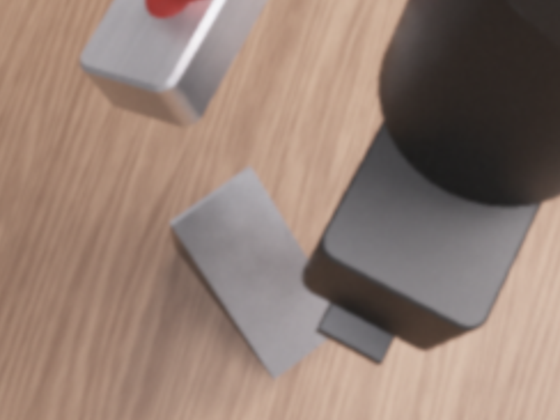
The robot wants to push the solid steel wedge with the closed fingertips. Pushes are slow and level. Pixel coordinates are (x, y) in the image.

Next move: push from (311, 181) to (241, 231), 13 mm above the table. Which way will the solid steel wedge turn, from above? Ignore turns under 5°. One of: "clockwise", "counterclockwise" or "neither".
counterclockwise
